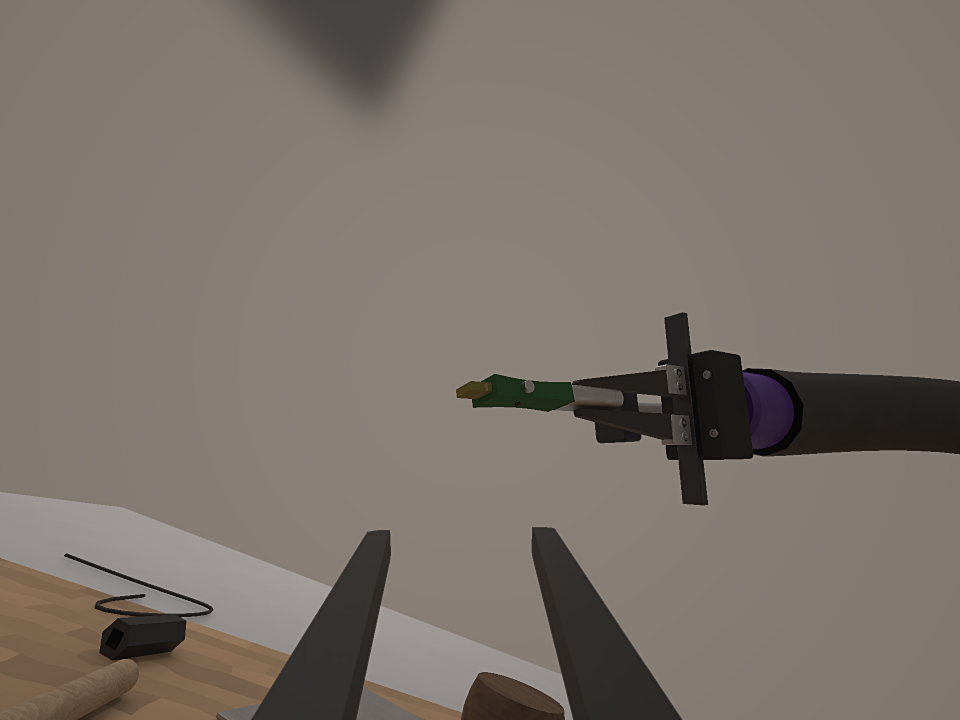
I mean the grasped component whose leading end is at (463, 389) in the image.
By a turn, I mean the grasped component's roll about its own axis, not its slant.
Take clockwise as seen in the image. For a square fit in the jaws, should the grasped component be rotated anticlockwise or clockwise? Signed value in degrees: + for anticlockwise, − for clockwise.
-10
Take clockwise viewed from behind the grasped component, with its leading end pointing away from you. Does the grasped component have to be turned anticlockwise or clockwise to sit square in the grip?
Anticlockwise
